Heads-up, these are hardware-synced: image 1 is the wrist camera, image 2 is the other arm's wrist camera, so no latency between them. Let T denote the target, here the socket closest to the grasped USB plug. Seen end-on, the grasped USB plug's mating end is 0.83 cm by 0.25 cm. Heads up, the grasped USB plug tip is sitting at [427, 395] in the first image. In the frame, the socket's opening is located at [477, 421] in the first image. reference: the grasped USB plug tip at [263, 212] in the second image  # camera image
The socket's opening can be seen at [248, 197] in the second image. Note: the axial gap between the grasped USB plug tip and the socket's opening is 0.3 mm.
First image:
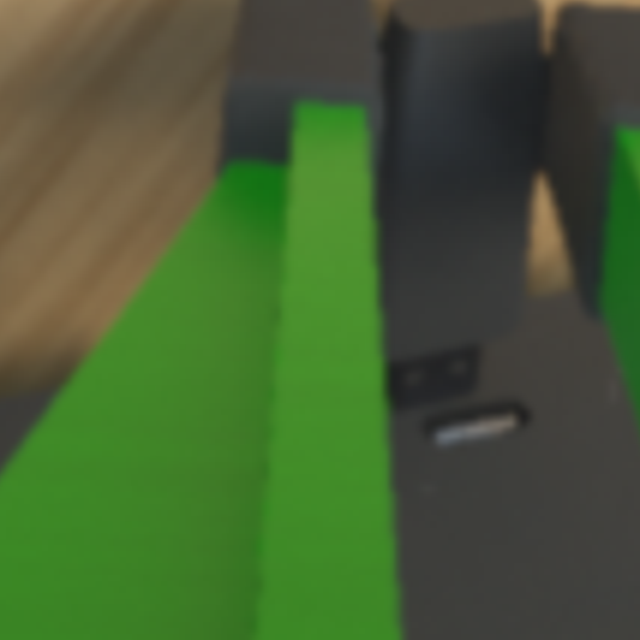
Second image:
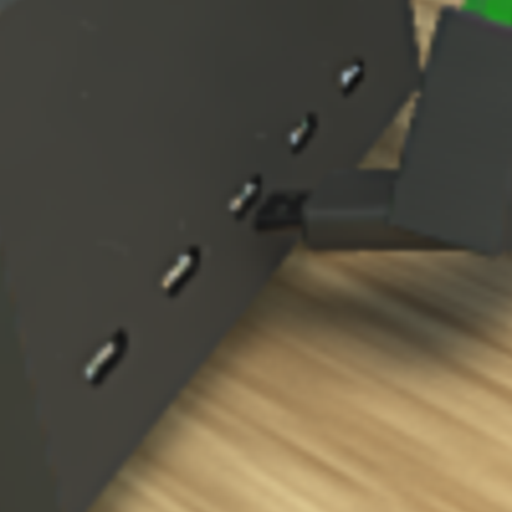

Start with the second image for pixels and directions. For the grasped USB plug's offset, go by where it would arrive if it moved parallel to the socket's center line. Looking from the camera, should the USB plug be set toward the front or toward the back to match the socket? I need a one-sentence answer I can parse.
It should be set toward the front.

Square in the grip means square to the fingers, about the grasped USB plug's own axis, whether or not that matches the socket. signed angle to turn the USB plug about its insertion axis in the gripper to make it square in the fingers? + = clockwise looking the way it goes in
+21°

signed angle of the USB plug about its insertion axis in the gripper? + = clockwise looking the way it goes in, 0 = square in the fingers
-21°
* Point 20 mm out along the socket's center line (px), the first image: [507, 201]
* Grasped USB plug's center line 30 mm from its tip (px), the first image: [460, 69]
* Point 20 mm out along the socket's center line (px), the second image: [408, 199]
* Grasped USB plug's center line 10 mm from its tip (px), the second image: [342, 210]
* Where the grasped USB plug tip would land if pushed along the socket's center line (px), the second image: [261, 212]
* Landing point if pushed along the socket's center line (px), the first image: [426, 398]

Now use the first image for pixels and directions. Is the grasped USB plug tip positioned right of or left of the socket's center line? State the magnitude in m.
Left, 0.0041 m

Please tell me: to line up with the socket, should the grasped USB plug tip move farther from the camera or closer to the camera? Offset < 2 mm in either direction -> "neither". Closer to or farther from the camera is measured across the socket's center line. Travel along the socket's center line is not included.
neither

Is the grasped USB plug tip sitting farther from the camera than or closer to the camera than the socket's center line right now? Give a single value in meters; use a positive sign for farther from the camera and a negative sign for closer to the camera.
+0.0016
